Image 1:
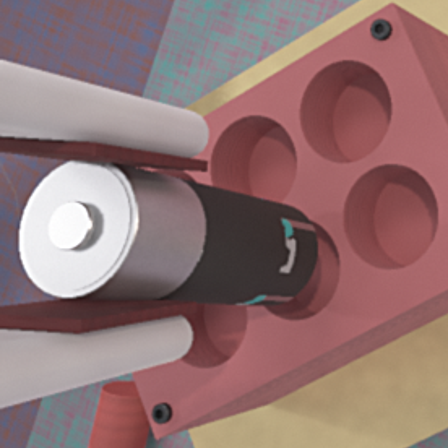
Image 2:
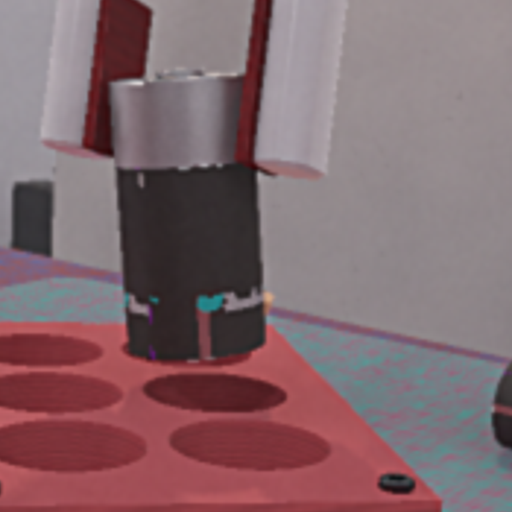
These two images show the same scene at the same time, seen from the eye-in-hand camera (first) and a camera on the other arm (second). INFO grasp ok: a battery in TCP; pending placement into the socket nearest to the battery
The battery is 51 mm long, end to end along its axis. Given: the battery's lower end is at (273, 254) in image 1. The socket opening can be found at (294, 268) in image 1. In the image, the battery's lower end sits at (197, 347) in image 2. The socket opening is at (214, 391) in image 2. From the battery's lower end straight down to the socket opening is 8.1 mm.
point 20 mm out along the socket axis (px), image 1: (234, 271)
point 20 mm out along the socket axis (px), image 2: (220, 286)
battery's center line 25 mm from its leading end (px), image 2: (188, 213)
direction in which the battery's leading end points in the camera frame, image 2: [0.06, 0.99, 0.15]
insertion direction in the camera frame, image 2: [-0.05, 0.98, 0.19]
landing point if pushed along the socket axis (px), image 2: (195, 388)
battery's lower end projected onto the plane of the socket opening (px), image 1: (295, 253)
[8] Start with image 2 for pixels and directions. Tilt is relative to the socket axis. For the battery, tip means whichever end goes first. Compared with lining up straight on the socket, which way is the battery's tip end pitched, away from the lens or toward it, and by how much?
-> Toward the lens, 2°
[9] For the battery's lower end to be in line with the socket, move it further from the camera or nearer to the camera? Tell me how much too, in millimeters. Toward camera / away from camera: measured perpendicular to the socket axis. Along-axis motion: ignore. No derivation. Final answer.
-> nearer, 1 mm
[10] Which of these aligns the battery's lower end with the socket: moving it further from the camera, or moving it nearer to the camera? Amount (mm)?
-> nearer, 1 mm
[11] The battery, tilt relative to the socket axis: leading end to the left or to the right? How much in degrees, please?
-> right, 7°
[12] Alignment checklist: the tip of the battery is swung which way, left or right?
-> right
